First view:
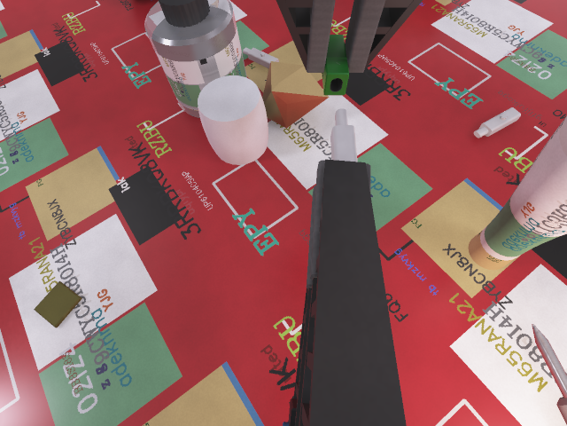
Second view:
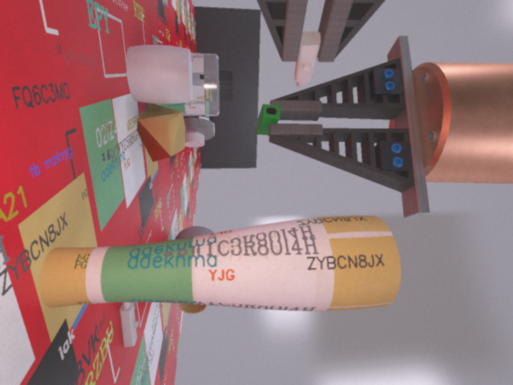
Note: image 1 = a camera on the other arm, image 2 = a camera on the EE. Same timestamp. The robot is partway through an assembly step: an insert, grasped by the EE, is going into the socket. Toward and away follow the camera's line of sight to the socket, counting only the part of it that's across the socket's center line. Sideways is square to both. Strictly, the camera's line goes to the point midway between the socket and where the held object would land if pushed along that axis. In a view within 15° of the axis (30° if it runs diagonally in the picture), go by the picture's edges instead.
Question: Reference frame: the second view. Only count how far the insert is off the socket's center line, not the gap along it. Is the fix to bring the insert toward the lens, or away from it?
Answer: Toward the lens, 5.5 mm.
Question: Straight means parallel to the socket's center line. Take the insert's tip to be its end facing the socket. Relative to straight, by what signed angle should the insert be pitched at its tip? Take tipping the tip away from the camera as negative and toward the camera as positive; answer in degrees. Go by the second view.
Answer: +5°
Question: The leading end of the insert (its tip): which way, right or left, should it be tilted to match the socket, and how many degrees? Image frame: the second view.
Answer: Left, 10°
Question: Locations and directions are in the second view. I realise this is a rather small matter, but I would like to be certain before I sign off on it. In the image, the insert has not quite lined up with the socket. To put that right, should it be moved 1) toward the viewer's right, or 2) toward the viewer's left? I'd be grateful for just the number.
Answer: 2
